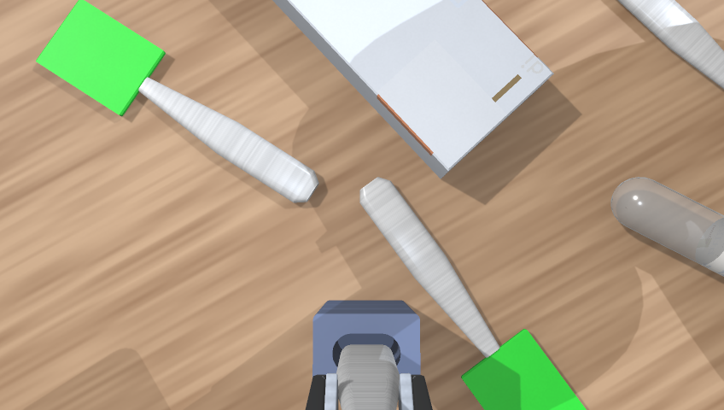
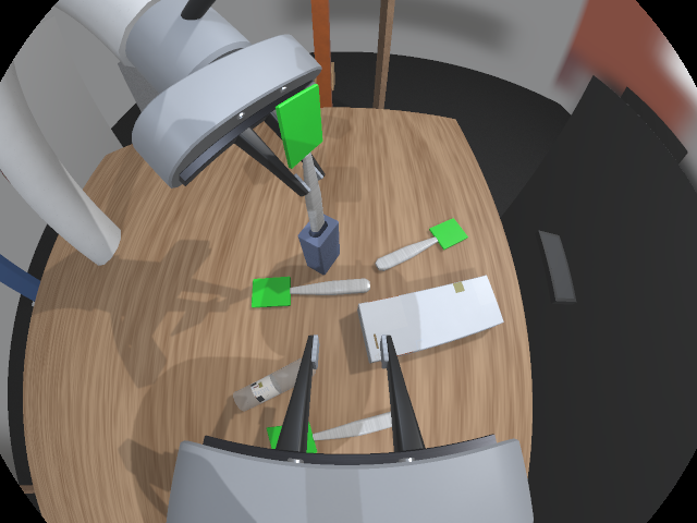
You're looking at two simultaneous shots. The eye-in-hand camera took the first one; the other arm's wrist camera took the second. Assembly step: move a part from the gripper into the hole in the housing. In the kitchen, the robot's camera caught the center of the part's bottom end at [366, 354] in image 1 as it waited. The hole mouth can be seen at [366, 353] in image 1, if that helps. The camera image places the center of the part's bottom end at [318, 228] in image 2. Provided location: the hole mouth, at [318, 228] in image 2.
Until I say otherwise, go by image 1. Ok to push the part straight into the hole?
Yes. It's lined up and straight, so guide it straight in.
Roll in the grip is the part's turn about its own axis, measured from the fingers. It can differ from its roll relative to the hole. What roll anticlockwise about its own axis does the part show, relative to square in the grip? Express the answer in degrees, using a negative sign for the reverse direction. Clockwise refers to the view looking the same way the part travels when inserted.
0
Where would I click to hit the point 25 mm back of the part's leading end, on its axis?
[367, 370]
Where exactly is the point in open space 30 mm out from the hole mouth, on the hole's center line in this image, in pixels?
[367, 373]
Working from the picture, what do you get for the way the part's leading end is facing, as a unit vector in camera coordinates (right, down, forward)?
[0.00, 0.09, 1.00]
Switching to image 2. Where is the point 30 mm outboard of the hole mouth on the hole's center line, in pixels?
[314, 205]
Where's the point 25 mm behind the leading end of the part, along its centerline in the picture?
[315, 209]
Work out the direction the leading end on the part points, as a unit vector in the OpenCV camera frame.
[0.00, 0.43, 0.90]
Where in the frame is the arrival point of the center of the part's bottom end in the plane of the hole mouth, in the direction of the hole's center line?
[318, 228]
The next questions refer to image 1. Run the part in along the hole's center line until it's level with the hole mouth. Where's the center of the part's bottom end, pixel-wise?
[366, 353]
